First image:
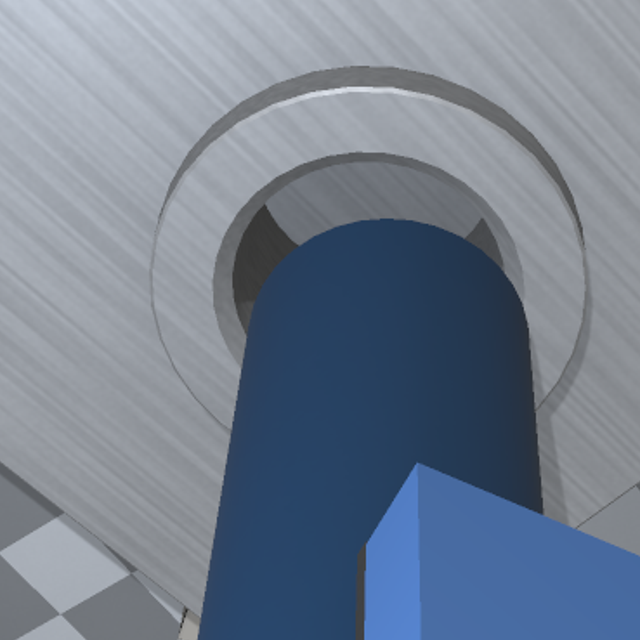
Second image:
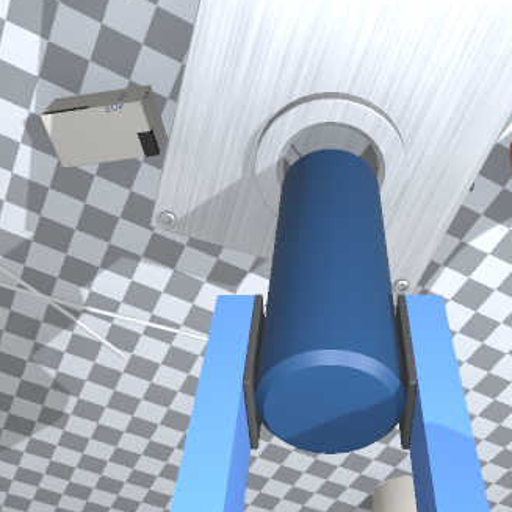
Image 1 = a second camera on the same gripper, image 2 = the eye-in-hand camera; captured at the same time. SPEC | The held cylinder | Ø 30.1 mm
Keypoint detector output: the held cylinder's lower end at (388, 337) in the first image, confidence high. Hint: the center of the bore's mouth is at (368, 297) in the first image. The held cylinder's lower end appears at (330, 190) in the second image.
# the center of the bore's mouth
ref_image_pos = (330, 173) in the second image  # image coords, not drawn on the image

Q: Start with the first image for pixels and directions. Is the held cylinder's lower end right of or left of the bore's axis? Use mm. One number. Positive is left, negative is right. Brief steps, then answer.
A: Tip at (388, 337), bore at (368, 297)
Gap along the axis ≈ 6.3 mm
Pushed straight in, it lands at (390, 309)
Its miss has a component of 22.1 px right
Scale that way ≈ 9.07 px/mm
Offset = 22.1 / 9.07 = 2.4 mm
Answer: -2.4

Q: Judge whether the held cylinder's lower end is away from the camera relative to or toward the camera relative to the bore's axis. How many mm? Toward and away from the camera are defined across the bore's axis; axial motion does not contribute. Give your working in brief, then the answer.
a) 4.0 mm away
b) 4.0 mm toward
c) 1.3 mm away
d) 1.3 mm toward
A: The first image: tip at (388, 337), bore at (368, 297)
The second image: tip at (330, 190), bore at (330, 173)
Let g be the gap along the axis, d the offset away from the first image's camera, and s the offset to the right in the first image
s ≈ 2.4 mm
In the first image it looks 4.1 mm out along the axis: 0.48 g + 0.88 d - 0.01 s = 4.1
In the second image it looks -0.2 mm across the axis (right is positive): -0.91 d + 0.41 s = -0.2
Solving: g = 6.2 mm, d = 1.3 mm
Answer: c

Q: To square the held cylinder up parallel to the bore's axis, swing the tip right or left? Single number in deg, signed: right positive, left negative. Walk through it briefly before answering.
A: Tip at (388, 337)
30 mm back along its center line: (382, 496)
If it were straight, that would be at (382, 496)
The difference has a component of 0.0 px left
At about 10.57 px/mm, that's 0.0 / 10.57 = 0.0 mm
Its rear end leans asin(0.0 / 30) = 0° that way
Answer: 0
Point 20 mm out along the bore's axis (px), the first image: (362, 393)
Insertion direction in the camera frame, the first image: [0.02, -0.60, 0.80]
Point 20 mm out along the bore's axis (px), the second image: (330, 205)
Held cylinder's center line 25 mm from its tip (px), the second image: (330, 234)
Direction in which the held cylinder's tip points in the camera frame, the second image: [0.00, -0.59, 0.80]
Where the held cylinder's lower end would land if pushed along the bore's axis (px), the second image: (330, 180)
